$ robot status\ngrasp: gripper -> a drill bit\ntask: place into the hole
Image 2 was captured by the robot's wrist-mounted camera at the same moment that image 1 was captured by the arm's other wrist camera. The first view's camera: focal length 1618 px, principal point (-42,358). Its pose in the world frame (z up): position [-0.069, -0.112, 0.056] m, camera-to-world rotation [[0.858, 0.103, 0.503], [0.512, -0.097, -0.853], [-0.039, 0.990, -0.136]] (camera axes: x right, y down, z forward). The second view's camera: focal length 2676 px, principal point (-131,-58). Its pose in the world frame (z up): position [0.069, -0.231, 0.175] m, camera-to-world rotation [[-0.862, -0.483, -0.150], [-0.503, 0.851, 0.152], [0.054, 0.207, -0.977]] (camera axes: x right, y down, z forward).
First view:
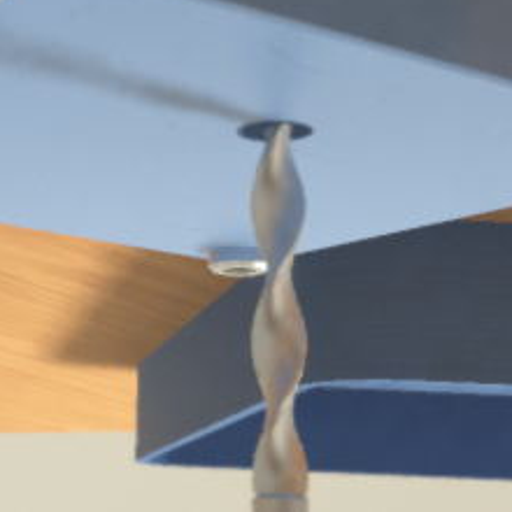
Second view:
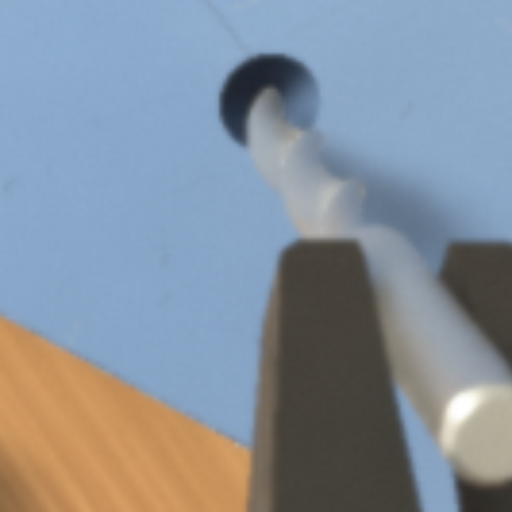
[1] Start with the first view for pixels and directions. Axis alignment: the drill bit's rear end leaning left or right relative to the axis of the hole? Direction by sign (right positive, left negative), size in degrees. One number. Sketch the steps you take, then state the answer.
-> Leading end at (277,130)
20 mm back along its center line: (279,374)
If it were straight, that would be at (274,373)
The difference has a component of 4.9 px right
At about 12.76 px/mm, that's 4.9 / 12.76 = 0.4 mm
Its rear end leans asin(0.4 / 20) = 1° that way, so its leading end points left
Answer: 1

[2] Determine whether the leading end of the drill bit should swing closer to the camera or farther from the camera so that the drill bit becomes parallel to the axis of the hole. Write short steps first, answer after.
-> If it were straight, the drill bit would be seen about 74° from end-on
It's seen about 76° from end-on
Its rear end leans 76 - 74 = 2° farther from the camera, so its leading end points closer to the camera
Answer: Farther

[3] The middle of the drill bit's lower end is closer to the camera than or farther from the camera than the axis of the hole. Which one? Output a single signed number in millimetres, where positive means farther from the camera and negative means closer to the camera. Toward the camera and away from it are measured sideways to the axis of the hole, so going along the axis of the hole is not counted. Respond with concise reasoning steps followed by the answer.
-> The first view: leading end at (277,130), hole at (274,131)
The second view: leading end at (269,122), hole at (269,102)
Let g be the gap along the axis, d the offset away from the first view's camera, and s the offset to the right in the first view
s ≈ 0.2 mm
In the first view it looks -0.1 mm out along the axis: 0.96 g + 0.27 d = -0.1
In the second view it looks 0.9 mm out along the axis: 0.33 g - 0.85 d - 0.41 s = 0.9
Solving: g = 0.2 mm, d = -1.1 mm
Answer: -1.1

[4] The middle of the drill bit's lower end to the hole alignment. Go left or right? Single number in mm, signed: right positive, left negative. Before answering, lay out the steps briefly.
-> Leading end at (277,130), hole at (274,131)
Gap along the axis ≈ 0.2 mm
Pushed straight in, it lands at (277,127)
Its miss has a component of 3.1 px right
Scale that way ≈ 12.46 px/mm
Offset = 3.1 / 12.46 = 0.2 mm
Answer: -0.2

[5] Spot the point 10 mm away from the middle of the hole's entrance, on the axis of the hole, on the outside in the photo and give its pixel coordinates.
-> (273,250)

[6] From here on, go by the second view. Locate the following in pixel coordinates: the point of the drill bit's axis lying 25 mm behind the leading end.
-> (354,240)

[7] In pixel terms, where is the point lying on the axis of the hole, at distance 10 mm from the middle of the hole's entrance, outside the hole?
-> (304,149)

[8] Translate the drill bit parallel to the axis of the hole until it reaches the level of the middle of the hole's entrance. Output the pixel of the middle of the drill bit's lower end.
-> (268,121)
